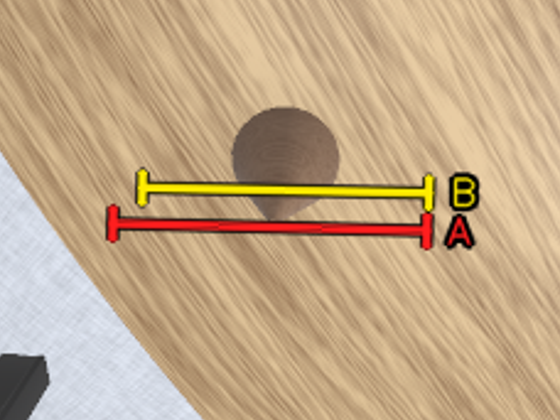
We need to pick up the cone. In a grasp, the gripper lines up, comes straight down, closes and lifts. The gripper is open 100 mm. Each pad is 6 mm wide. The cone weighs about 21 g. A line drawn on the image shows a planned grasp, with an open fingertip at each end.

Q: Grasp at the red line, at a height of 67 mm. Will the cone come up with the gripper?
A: No.
